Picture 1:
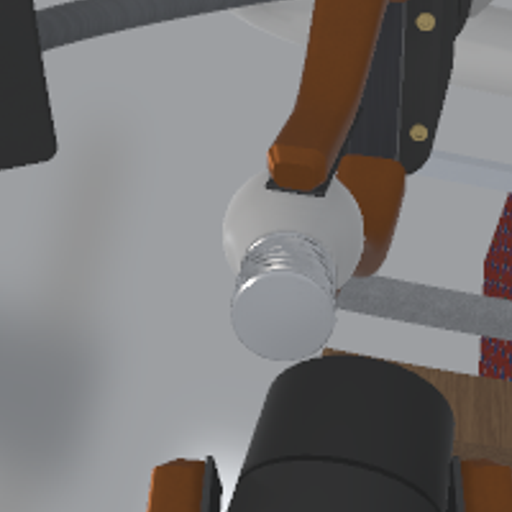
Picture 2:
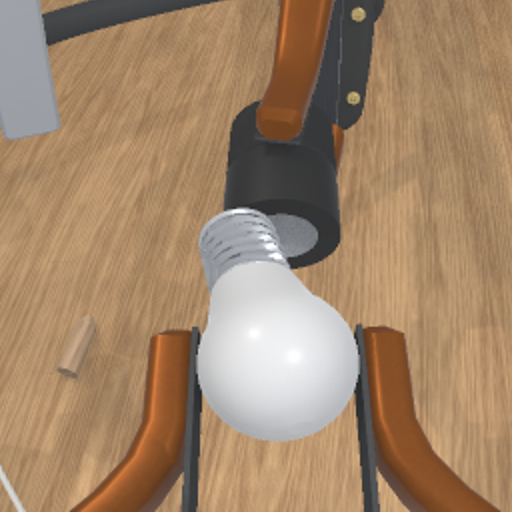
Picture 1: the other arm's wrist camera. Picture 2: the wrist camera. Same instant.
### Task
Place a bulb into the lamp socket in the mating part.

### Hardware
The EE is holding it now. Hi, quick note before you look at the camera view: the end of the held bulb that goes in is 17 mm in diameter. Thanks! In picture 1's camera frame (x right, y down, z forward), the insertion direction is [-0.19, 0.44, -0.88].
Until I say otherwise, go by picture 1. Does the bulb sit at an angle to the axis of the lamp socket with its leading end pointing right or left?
right
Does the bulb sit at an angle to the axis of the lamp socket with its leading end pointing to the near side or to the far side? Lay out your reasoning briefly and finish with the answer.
Leading end at (282, 318)
30 mm back along its center line: (292, 244)
If it were straight, that would be at (320, 209)
The difference has a component of 36.4 px to the far side
At about 4.13 px/mm, that's 36.4 / 4.13 = 8.8 mm
Its rear end leans asin(8.8 / 30) = 17° that way, so its leading end points to the near side
So: near side
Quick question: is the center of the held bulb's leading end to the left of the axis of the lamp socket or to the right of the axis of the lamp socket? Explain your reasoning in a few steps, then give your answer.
Leading end at (282, 318), lamp socket at (359, 420)
Gap along the axis ≈ 10.3 mm
Pushed straight in, it lands at (266, 365)
Its miss has a component of 104.6 px left
Scale that way ≈ 6.76 px/mm
Offset = 104.6 / 6.76 = 15.5 mm
So: left
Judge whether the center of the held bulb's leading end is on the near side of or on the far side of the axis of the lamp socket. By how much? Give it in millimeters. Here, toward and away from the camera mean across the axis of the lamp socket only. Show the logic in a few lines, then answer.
Picture 1: leading end at (282, 318), lamp socket at (359, 420)
Picture 2: leading end at (236, 236), lamp socket at (281, 237)
Let g be the gap along the axis, d the offset away from picture 1's camera, and s the offset to the right in picture 1
s ≈ -15.5 mm
In picture 1 it looks 13.0 mm out along the axis: 0.78 g - 0.62 d - 0.05 s = 13.0
In picture 2 it looks -9.5 mm across the axis (right is positive): 0.98 d + 0.19 s = -9.5
Solving: g = 10.4 mm, d = -6.7 mm
So: near side, 6.7 mm
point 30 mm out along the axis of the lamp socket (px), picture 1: (386, 292)
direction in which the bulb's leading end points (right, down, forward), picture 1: [0.00, 0.19, -0.98]
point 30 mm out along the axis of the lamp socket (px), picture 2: (279, 347)
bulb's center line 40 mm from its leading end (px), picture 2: (285, 386)
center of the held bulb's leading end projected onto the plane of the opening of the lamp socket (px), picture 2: (238, 199)
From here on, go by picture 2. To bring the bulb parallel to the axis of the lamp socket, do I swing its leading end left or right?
right
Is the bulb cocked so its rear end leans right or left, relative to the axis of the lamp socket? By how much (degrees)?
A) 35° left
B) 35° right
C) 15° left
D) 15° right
D
